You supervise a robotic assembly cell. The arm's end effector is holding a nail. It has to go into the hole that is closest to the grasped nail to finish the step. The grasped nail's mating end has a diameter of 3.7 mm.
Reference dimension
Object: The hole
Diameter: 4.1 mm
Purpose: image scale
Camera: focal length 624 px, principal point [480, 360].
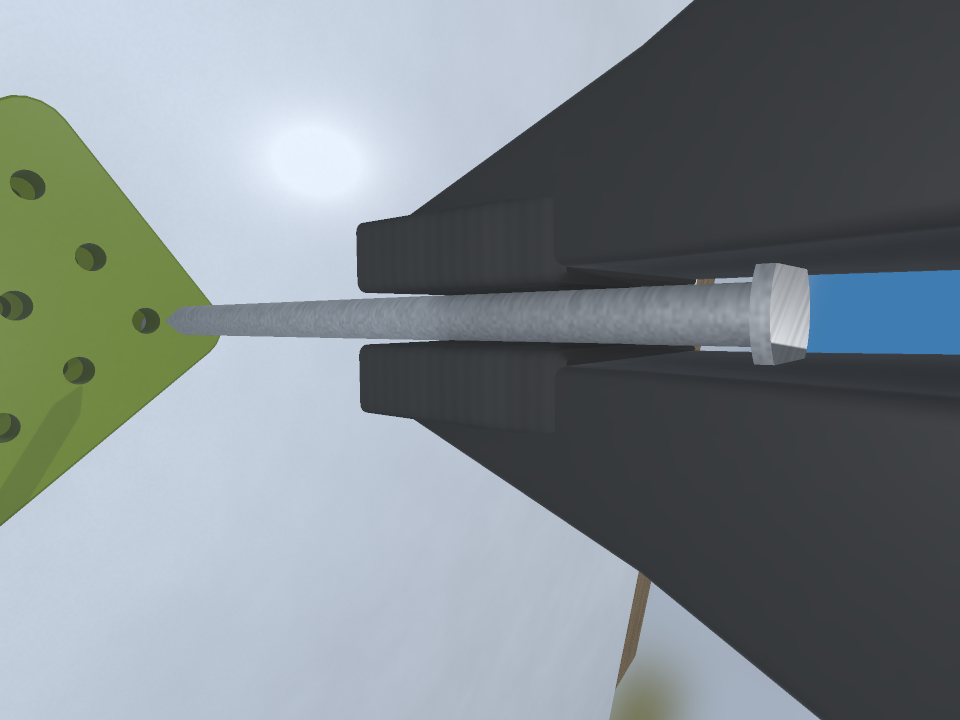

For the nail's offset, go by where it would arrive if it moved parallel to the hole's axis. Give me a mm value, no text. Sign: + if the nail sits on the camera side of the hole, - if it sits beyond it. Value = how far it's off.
2.6
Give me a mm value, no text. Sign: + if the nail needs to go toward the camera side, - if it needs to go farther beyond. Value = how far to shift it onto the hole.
-2.6
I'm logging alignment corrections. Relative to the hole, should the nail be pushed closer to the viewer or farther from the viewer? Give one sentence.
It should be pushed farther from the viewer.
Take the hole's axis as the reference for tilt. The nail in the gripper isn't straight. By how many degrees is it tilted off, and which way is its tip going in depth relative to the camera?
3°, tip toward the camera
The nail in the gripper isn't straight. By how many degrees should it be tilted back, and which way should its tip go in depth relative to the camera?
3°, tip away from the camera
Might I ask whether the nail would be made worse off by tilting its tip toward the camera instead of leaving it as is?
Yes
